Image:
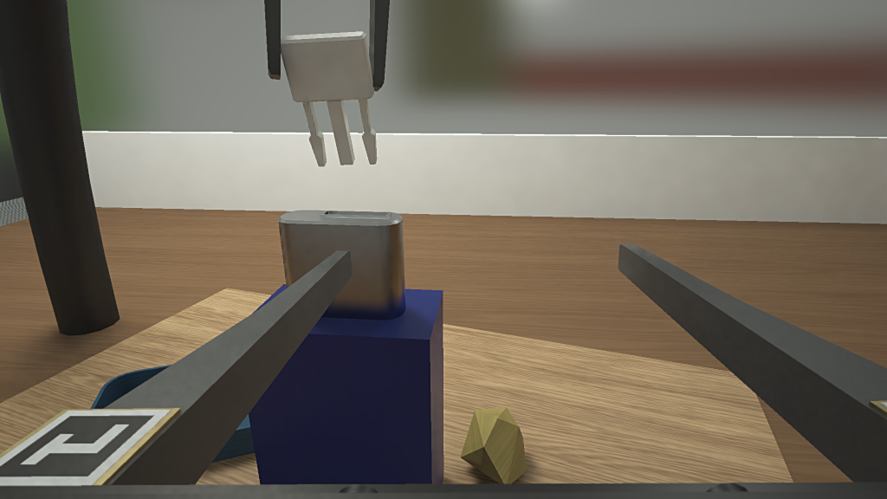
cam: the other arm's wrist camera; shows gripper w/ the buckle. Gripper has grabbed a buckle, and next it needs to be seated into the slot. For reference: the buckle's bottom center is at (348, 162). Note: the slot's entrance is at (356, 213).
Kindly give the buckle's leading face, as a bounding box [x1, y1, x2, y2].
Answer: [318, 158, 377, 166]
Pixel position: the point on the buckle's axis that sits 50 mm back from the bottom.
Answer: (323, 44)
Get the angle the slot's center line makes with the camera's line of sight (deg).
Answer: 76°
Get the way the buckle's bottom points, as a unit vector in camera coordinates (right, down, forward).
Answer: [0.06, 0.78, 0.63]
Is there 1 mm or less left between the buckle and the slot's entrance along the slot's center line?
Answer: no
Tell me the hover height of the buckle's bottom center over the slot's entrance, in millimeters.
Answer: 23.1 mm
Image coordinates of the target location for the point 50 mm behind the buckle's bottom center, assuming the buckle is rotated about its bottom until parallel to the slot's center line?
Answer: (339, 39)
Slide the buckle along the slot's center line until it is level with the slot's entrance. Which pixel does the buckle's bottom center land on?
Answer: (351, 213)
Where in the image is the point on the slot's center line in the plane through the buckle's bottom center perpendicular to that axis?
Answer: (352, 162)
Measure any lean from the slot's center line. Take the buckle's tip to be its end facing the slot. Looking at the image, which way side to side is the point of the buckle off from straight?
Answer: Right
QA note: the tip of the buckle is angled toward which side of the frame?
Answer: Right
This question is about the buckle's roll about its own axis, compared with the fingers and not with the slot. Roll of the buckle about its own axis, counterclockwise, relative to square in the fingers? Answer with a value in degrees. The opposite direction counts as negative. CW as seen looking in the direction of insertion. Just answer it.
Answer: -17
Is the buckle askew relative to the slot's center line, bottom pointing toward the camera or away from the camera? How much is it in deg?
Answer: away, 19°
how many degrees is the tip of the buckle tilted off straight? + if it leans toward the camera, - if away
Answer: -19°
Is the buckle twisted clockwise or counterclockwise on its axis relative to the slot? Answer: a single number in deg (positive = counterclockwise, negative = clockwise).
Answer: +5
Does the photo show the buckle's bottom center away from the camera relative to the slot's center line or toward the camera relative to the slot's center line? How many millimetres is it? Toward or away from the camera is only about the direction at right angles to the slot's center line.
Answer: away, 0.5 mm
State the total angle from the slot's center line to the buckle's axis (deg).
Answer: 20°
